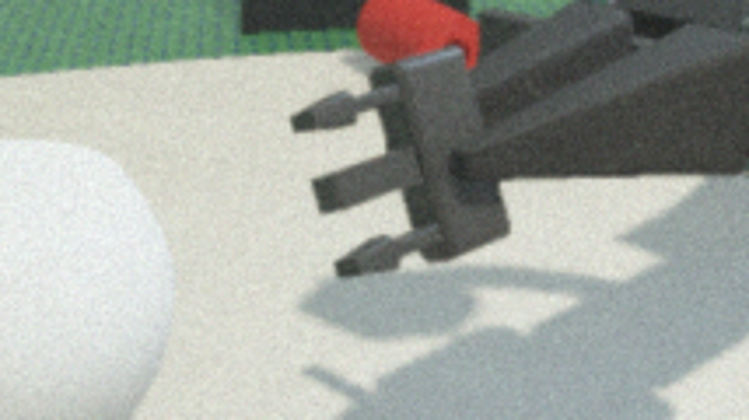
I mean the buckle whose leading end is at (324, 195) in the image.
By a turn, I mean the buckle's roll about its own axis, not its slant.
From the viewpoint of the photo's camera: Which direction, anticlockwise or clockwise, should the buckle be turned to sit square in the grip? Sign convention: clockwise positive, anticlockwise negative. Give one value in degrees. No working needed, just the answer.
+21
